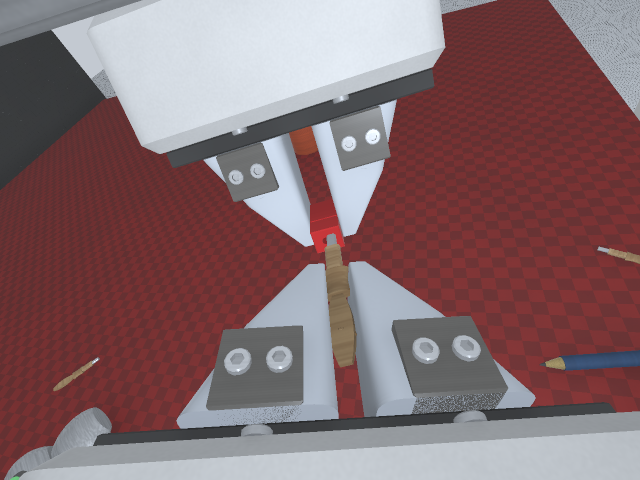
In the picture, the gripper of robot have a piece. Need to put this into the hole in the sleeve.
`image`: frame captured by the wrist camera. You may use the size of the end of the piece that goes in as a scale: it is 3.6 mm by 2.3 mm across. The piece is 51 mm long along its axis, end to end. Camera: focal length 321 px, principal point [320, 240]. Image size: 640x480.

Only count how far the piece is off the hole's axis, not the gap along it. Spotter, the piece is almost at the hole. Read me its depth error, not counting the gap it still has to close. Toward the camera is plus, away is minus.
+1.7 mm

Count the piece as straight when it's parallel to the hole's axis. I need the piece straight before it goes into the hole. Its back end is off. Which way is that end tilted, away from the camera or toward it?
Away from the camera.

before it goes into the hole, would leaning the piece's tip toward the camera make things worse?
yes

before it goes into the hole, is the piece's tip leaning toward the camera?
yes

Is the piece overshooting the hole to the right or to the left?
right

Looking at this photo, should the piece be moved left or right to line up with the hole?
It should be moved left.

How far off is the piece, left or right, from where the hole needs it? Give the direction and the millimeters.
1.4 mm right
